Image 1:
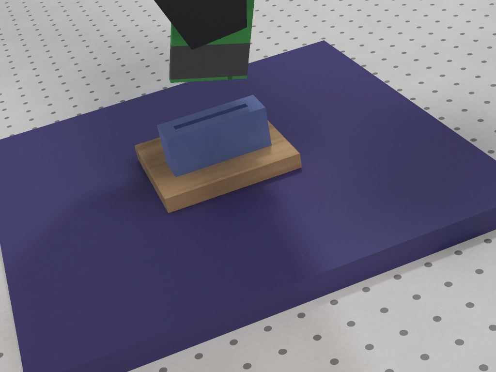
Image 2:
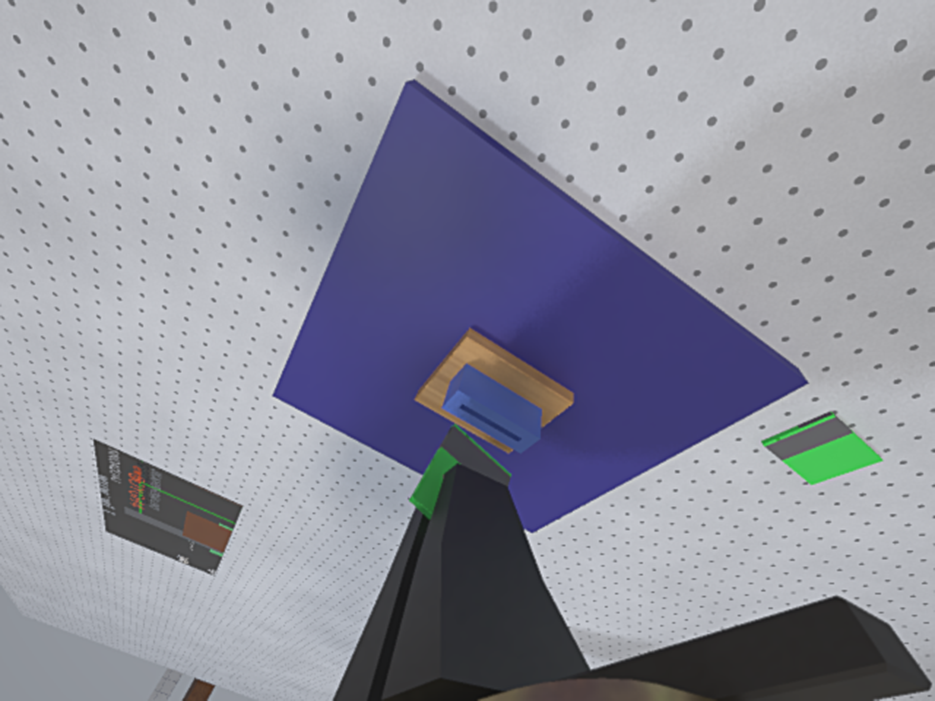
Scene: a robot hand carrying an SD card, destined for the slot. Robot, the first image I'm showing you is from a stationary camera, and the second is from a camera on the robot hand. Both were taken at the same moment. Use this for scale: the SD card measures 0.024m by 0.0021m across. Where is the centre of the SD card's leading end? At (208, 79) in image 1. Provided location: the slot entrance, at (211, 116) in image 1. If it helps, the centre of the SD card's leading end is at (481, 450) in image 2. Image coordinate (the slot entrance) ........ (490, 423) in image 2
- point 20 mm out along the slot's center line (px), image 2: (481, 473)

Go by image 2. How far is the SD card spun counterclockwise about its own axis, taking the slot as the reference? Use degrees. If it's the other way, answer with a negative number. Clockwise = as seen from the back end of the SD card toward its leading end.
-4.8

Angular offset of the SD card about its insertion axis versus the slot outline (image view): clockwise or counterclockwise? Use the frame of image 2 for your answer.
clockwise
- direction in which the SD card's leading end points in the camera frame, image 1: [-0.09, 0.82, 0.57]
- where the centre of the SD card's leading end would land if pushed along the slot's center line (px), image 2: (487, 421)
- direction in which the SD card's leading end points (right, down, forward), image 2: [0.29, -0.40, 0.87]
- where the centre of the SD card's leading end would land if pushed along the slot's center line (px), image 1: (215, 114)
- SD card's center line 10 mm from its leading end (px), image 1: (210, 49)
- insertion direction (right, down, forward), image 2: [0.19, -0.60, 0.77]
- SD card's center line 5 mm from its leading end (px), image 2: (477, 460)

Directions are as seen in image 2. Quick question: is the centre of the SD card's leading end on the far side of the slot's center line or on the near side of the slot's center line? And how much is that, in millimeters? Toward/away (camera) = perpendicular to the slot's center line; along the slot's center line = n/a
1 mm to the near side

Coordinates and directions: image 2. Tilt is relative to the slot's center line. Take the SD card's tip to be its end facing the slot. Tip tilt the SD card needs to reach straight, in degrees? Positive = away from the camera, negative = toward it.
-12.3°

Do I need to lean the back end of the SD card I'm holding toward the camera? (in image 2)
No.

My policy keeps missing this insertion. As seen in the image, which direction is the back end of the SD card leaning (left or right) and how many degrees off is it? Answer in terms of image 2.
Left, 7.6 degrees

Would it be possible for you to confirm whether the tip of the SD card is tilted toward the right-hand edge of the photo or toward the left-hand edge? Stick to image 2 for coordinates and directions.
It is tilted toward the right-hand edge.
